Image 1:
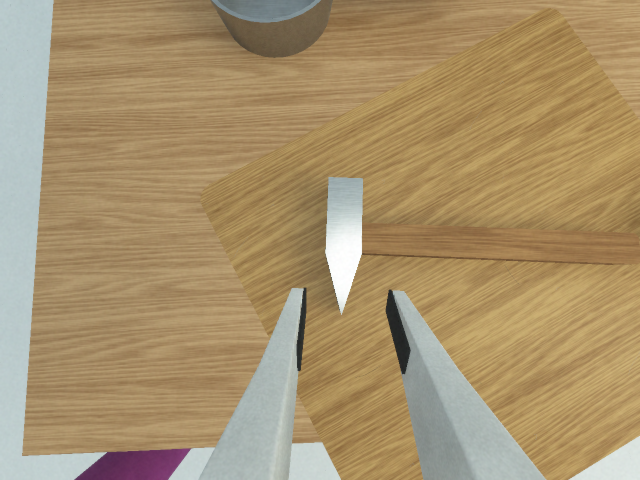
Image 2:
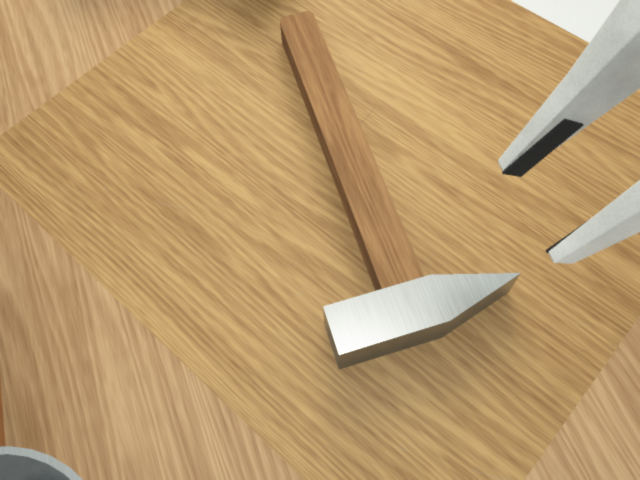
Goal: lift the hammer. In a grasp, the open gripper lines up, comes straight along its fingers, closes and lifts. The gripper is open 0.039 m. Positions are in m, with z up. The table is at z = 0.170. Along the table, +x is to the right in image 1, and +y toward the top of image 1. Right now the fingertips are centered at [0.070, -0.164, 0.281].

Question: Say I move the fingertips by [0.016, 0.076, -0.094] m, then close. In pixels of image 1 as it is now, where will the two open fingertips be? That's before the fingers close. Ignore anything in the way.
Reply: [332, 197] and [378, 197]

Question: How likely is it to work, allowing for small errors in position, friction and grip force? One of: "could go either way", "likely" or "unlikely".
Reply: unlikely
